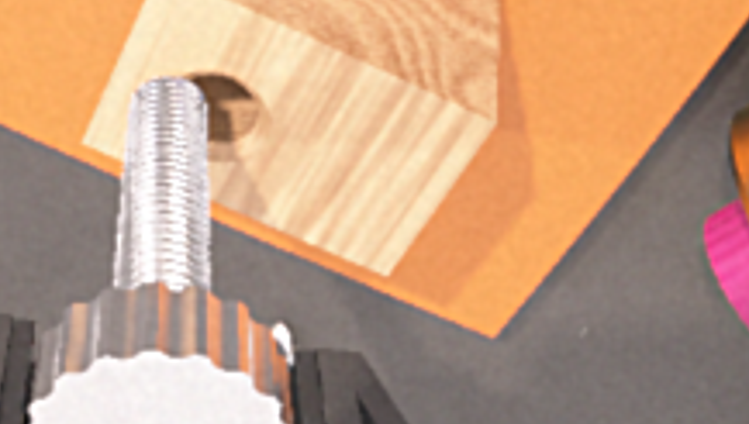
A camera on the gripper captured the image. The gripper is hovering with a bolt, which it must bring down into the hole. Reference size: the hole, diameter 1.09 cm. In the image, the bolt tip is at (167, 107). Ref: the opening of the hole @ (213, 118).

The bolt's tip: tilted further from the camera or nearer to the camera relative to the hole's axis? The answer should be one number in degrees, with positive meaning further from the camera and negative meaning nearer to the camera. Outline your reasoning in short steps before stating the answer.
Tip at (167, 107)
50 mm back along its center line: (159, 365)
If it were straight, that would be at (56, 402)
The difference has a component of 57.4 px nearer to the camera
At about 6.42 px/mm, that's 57.4 / 6.42 = 8.9 mm
Its tail end leans asin(8.9 / 50) = 10° that way, so its tip points further from the camera
So: 10

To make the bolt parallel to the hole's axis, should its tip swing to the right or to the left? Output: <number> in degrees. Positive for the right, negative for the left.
9

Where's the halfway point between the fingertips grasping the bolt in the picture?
(161, 360)

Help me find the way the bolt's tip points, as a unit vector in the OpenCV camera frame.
[-0.02, -0.45, 0.89]

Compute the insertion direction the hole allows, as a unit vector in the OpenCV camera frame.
[0.19, -0.55, 0.81]

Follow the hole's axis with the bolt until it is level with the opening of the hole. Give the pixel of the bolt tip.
(170, 101)

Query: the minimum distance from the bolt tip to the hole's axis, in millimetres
6.0 mm
